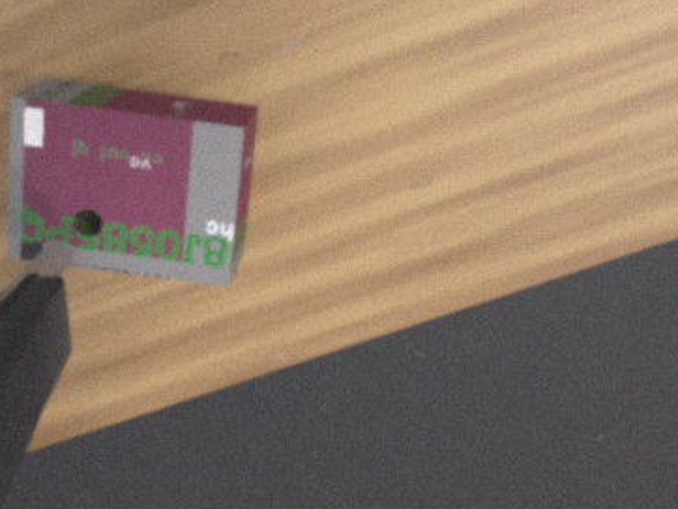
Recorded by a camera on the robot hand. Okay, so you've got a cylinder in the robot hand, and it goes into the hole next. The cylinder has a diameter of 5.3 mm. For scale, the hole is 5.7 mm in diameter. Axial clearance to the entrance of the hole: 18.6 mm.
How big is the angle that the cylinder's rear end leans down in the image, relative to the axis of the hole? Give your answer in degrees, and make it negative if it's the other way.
0
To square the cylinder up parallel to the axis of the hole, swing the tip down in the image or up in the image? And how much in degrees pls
0°
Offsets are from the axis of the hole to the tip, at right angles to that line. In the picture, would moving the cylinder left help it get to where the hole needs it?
Yes
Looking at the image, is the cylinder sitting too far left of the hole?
No
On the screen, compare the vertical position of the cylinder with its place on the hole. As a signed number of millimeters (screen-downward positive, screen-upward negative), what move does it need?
+1.7 mm
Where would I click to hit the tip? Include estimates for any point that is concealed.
(59,254)
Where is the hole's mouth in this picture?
(88,222)
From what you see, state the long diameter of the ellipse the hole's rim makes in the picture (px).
30 px
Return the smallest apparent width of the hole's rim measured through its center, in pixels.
26 px
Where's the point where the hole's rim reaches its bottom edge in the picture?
(89,236)
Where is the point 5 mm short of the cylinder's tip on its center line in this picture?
(47,266)
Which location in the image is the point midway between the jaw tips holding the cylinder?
(16,311)
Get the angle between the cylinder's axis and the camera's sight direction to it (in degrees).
32°
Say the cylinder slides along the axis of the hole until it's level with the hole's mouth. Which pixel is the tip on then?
(97,214)
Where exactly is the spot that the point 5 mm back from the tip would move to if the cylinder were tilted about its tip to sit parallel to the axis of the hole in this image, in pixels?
(47,267)
